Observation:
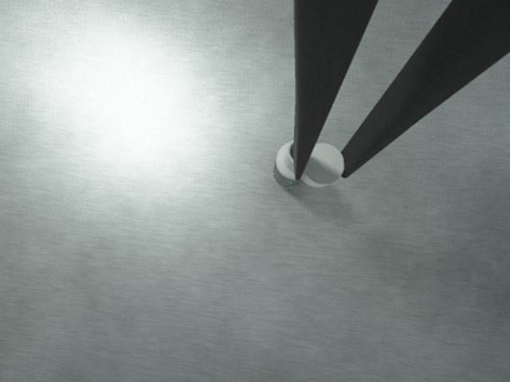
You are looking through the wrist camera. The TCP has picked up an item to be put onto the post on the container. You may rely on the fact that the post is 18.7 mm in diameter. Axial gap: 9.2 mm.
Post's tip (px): (301, 151)
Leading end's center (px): (317, 168)
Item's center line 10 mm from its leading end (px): (322, 164)
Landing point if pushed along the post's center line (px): (313, 171)

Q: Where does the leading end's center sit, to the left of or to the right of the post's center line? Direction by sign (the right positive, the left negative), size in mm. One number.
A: 7.4

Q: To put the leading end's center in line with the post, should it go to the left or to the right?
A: Left

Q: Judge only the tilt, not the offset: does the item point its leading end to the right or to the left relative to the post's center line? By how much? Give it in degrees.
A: 3° left

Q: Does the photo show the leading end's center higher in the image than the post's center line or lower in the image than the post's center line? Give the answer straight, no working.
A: Lower
